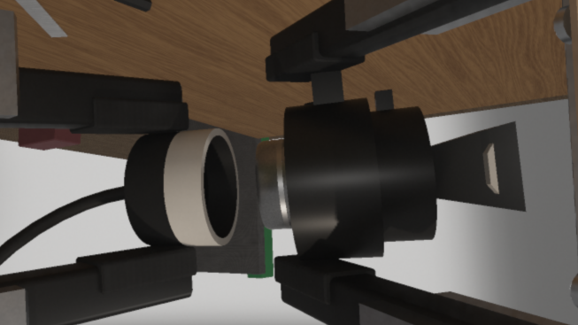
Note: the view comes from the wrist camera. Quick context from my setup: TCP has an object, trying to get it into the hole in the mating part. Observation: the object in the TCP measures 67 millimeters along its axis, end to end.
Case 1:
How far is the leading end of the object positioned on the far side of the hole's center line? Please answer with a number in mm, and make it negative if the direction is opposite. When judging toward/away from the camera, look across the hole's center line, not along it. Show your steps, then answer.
Tip at (263, 185), hole at (221, 186)
Gap along the axis ≈ 8.8 mm
Pushed straight in, it lands at (237, 186)
Its miss has a component of 15.3 px away from the camera
Scale that way ≈ 0.98 px/mm
Offset = 15.3 / 0.98 = 15.6 mm
So: 15.6
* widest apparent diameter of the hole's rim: 103 px
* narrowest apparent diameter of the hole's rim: 33 px
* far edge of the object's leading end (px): (269, 185)
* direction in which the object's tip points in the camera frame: [-0.96, 0.10, 0.27]
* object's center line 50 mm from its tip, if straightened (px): (434, 177)
